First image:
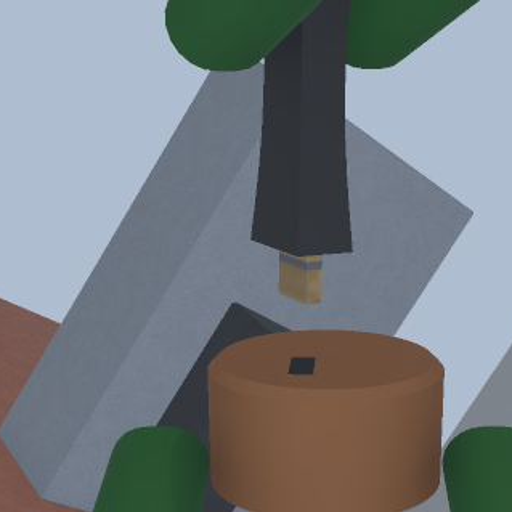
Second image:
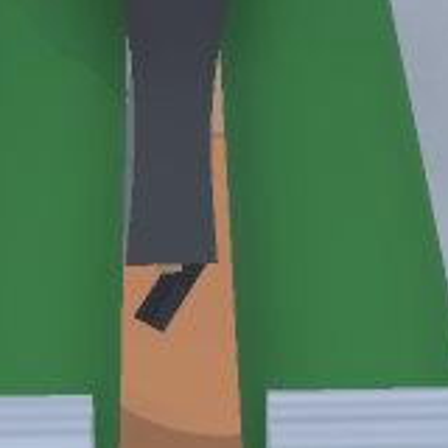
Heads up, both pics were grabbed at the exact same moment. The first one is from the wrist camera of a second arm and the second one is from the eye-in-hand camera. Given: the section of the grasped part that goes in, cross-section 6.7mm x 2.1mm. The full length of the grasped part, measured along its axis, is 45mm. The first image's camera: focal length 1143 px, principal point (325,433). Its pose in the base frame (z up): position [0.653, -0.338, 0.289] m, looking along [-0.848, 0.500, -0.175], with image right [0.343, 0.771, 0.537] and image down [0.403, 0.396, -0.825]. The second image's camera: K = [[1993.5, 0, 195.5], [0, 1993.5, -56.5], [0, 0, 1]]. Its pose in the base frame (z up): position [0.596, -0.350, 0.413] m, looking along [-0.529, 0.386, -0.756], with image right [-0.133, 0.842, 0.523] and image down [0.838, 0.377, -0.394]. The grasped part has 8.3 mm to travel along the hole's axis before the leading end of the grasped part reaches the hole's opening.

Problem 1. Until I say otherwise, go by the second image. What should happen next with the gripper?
Turn the grasped part 32° clockwise, as seen from its rear end. Then push it straight in.
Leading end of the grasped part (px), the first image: (299,298)
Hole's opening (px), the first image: (302,365)
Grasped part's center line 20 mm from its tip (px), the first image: (302,126)
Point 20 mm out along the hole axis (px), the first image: (301,199)
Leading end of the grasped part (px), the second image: (168,238)
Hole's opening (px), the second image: (170,290)
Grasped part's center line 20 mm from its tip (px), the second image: (170,110)
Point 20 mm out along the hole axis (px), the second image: (167,170)
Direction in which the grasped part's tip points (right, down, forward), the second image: [-0.02, 0.60, 0.80]
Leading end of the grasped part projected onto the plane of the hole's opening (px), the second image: (169,285)
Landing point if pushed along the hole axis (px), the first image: (299,364)
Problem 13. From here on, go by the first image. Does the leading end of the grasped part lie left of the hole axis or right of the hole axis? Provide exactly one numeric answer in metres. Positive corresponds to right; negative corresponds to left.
-0.0003
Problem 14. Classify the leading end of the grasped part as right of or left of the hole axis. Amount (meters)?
Left, 0.0003 m
